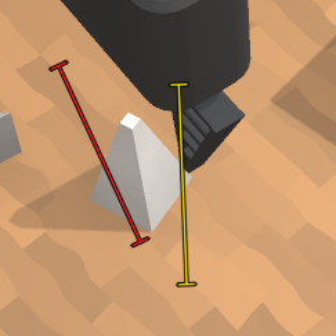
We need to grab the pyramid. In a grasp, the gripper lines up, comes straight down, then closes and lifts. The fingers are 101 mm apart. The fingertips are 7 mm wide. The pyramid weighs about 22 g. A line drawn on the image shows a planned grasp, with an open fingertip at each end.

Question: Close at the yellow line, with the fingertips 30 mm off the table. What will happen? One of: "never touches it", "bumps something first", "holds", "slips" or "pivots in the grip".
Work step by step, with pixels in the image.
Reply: Open fingertips: (178, 84) and (186, 284)
Way in: clear.
Between the pads: nothing. They close 4 mm to the side of it.
Answer: never touches it
